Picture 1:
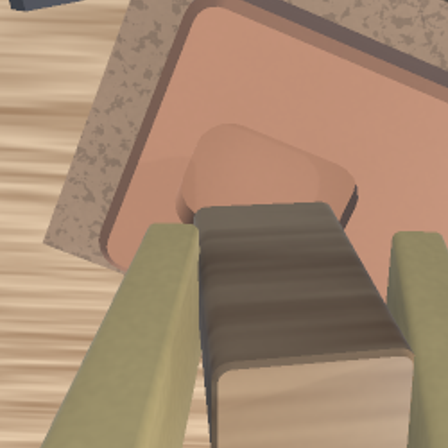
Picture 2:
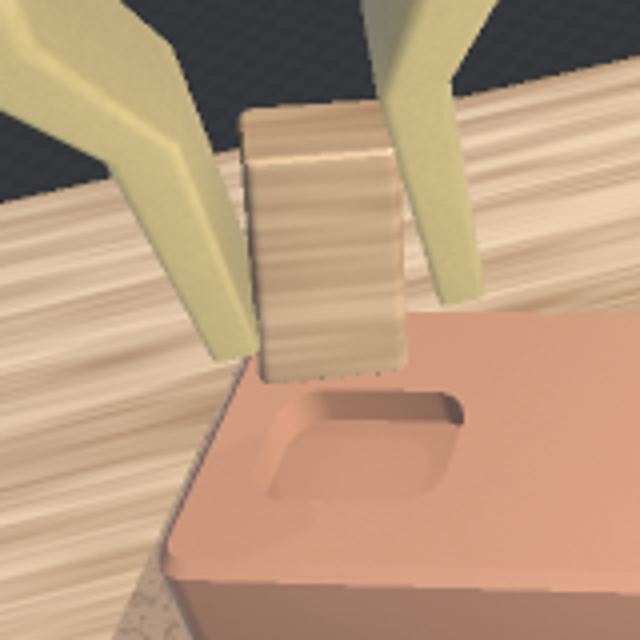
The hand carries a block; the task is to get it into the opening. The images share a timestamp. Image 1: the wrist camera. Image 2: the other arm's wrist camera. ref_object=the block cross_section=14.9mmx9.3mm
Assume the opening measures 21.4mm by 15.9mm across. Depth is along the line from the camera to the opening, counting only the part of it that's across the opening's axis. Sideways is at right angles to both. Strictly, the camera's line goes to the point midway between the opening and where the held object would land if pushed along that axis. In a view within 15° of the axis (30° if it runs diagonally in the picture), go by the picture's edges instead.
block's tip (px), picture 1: (263, 242)
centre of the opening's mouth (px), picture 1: (266, 199)
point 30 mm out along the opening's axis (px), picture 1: (247, 339)
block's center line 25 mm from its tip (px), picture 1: (307, 386)
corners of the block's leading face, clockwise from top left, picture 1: (193, 205), (332, 199), (328, 277), (194, 286)
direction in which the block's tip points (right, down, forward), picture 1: [-0.17, -0.27, 0.95]
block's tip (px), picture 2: (332, 350)
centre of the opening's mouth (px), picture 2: (358, 444)
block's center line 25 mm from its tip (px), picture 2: (320, 156)
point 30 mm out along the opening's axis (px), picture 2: (288, 238)
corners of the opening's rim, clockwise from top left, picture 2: (287, 388), (473, 392), (435, 503), (239, 498)
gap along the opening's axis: 13.4 mm
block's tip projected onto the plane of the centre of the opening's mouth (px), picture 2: (361, 438)
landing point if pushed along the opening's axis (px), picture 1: (269, 193)
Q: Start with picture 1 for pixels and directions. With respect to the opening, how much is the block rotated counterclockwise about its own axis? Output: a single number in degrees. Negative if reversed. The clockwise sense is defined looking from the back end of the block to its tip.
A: 21.5
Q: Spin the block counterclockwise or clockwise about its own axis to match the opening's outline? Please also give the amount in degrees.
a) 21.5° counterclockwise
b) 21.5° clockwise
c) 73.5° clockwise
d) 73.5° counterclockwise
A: b
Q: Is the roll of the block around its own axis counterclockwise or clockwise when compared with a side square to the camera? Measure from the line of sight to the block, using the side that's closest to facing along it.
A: clockwise
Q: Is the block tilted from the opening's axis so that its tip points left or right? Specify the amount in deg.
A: left, 10.8°
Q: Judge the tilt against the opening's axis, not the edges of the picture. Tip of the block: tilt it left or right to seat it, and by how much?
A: Right by 10.8°
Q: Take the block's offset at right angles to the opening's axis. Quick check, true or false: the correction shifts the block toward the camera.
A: False
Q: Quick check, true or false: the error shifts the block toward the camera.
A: True
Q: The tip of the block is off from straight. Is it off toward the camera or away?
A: away
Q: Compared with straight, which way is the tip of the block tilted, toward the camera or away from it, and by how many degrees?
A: Away from the camera, 2.6°
